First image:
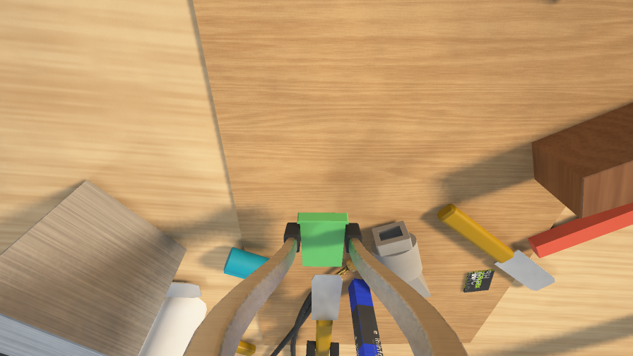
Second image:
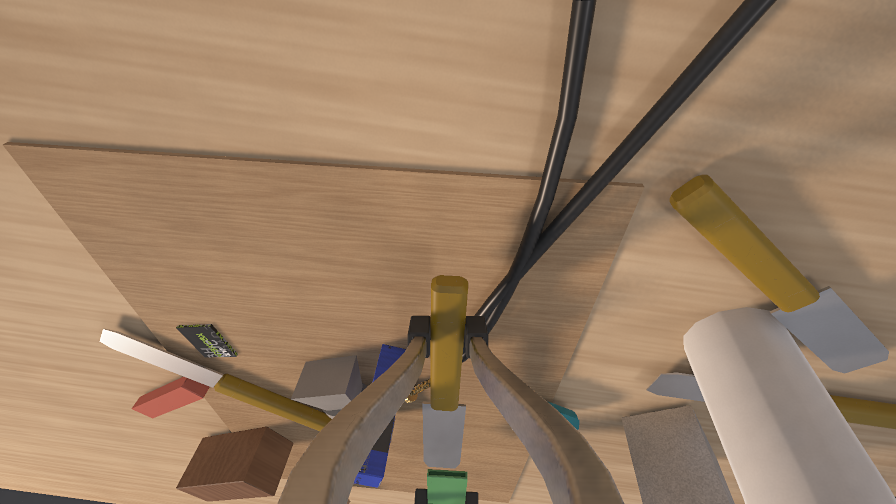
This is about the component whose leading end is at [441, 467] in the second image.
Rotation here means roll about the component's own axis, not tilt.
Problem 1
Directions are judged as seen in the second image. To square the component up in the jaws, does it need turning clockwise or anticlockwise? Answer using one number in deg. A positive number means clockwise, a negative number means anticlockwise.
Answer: -3.2
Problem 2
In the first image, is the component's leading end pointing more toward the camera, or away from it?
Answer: toward
